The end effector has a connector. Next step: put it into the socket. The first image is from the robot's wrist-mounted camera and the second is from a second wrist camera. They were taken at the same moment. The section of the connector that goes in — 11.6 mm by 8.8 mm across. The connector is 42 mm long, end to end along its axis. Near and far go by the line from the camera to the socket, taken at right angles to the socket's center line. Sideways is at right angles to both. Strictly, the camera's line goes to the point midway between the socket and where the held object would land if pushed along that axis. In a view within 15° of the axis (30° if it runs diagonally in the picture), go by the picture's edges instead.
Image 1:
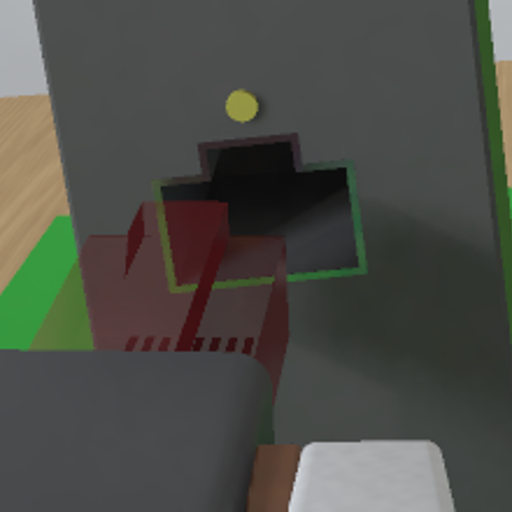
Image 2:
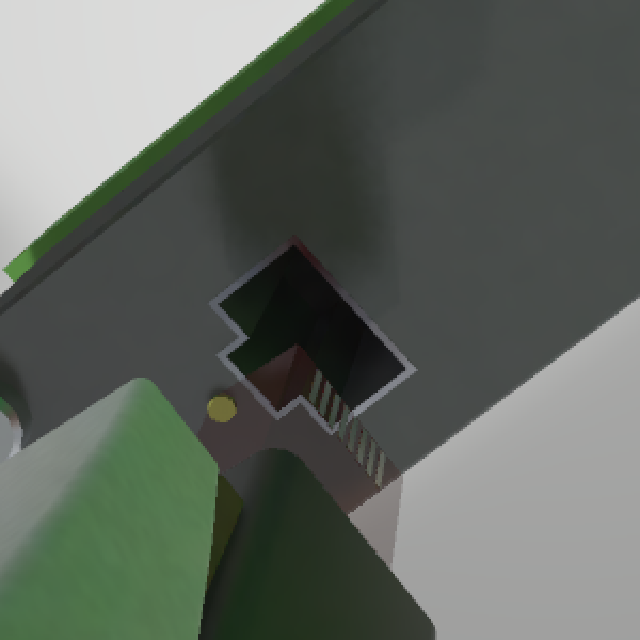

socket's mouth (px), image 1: [260, 226]
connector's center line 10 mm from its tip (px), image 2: [282, 536]
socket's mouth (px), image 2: [313, 336]
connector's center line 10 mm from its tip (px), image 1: [149, 395]
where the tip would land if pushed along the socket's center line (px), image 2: [332, 375]
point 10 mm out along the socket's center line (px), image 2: [280, 412]
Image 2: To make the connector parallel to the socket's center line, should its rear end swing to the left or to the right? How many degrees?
3° left
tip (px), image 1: [190, 283]
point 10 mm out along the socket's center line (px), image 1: [239, 315]
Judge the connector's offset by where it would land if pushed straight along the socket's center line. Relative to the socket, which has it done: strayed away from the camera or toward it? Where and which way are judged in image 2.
away
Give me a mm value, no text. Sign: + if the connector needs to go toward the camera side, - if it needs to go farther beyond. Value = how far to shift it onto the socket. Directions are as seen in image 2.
2.3
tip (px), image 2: [310, 435]
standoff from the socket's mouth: 7.6 mm
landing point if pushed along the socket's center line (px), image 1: [211, 218]
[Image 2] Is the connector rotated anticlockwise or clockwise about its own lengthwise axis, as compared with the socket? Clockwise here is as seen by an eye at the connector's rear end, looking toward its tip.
clockwise
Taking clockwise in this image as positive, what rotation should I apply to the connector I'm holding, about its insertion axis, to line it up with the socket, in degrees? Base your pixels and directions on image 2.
-6°
